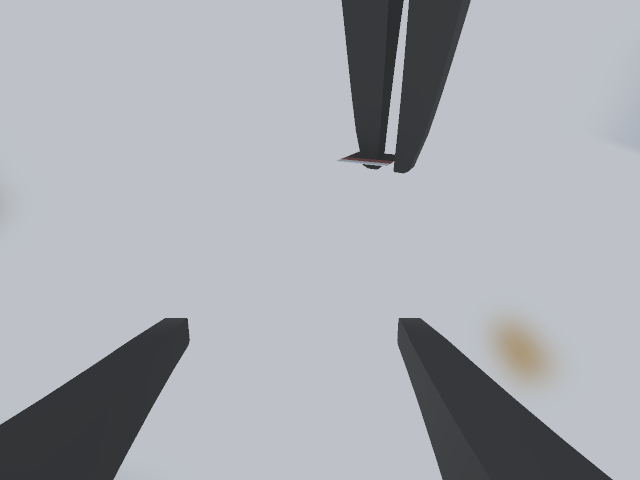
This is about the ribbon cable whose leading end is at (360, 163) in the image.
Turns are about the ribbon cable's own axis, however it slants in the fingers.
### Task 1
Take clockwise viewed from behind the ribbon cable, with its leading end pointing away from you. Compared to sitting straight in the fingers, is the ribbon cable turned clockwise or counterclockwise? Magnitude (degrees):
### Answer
Clockwise, 3°
